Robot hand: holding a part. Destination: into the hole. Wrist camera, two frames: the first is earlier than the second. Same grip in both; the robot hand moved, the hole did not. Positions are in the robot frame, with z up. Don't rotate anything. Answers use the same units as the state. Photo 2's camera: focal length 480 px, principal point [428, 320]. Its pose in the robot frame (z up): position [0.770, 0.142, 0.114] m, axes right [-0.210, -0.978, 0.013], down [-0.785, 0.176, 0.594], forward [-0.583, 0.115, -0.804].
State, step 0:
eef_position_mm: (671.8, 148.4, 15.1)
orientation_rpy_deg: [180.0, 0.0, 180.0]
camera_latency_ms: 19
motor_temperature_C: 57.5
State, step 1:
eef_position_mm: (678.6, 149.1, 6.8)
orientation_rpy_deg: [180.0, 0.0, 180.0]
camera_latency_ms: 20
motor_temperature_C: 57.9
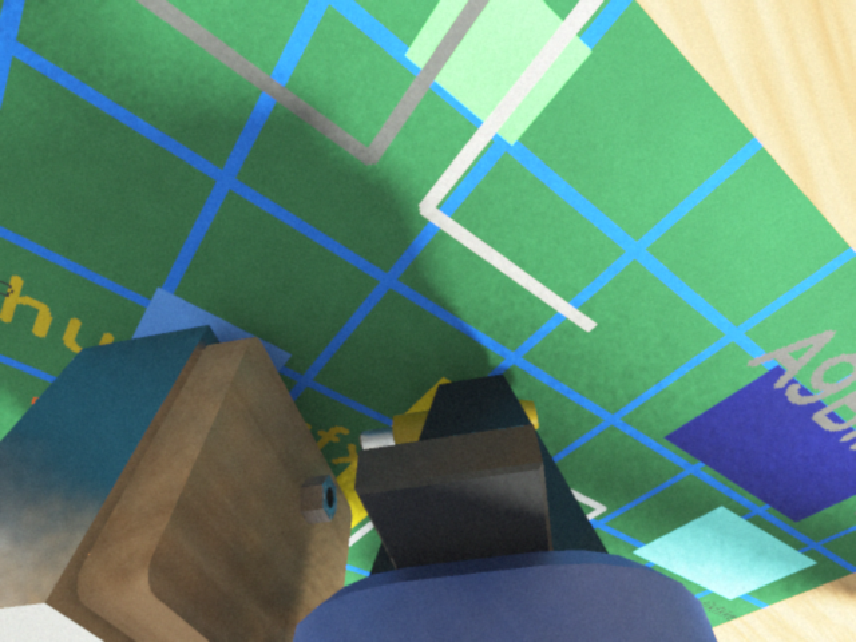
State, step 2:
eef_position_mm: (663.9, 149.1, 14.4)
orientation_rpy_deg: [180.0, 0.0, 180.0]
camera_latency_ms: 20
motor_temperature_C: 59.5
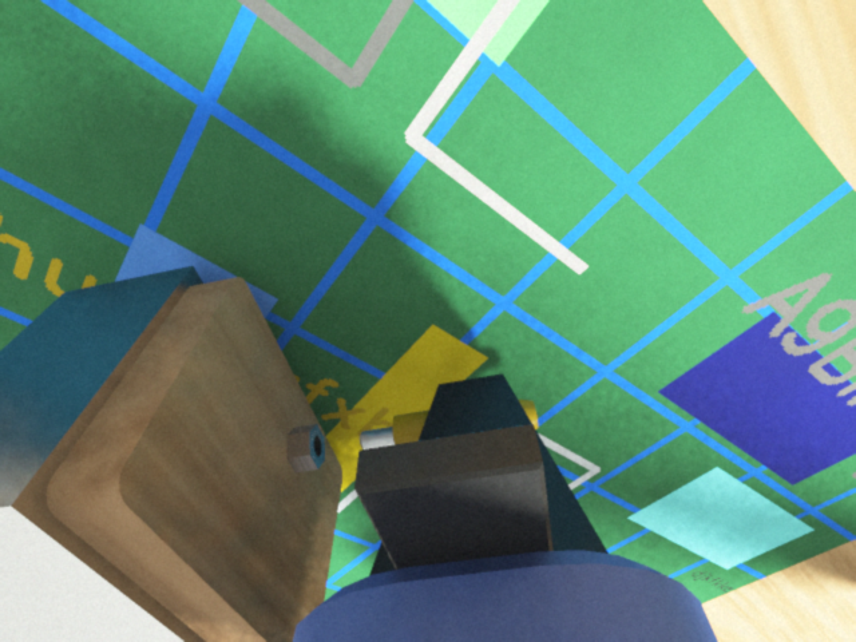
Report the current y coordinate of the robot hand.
149.1 mm
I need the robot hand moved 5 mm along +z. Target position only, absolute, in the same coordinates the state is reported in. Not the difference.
(663.9, 149.1, 19.4)
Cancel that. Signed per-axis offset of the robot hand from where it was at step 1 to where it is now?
(-14.7, 0.0, 7.6)
